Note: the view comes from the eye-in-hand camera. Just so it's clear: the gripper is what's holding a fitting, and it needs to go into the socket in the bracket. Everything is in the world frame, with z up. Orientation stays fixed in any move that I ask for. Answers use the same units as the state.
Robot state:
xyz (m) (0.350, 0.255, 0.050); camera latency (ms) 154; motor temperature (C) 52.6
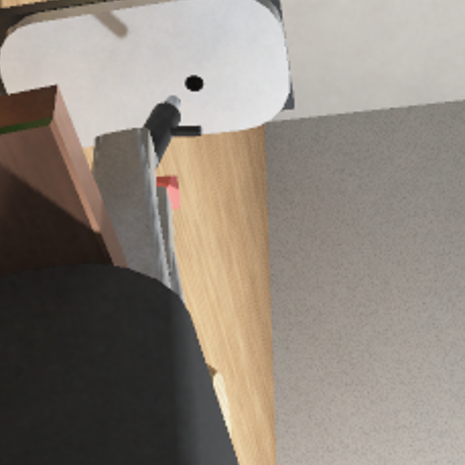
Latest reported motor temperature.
52.6 C
